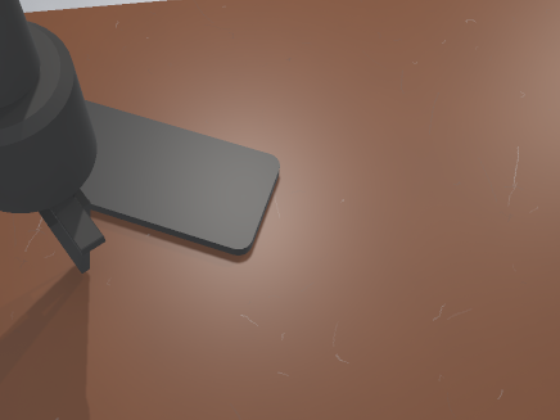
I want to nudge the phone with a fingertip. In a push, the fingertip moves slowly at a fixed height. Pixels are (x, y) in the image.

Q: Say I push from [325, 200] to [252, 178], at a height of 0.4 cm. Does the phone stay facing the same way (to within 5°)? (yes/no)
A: yes
